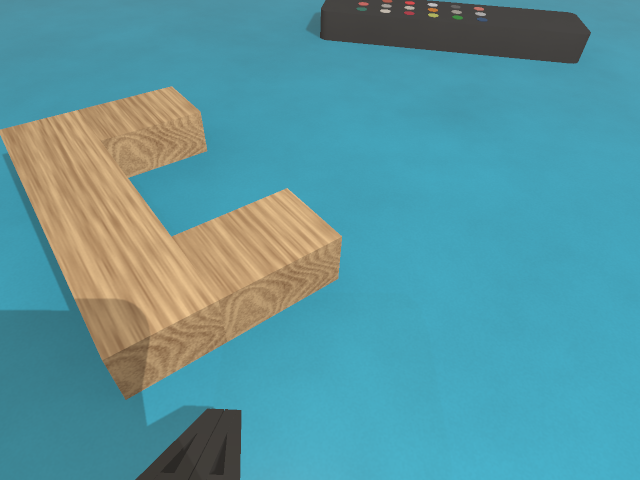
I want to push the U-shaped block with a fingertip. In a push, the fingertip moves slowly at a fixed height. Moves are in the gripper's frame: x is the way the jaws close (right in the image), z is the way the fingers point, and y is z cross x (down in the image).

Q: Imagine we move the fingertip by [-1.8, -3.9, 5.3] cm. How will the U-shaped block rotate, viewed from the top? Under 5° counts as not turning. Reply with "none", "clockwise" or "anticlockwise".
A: anticlockwise

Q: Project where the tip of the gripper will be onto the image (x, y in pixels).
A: [207, 230]

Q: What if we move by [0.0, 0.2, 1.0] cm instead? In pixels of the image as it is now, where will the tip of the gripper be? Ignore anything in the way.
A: [232, 423]

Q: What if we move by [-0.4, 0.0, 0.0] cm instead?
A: [203, 436]

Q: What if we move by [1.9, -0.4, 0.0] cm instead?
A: [314, 423]
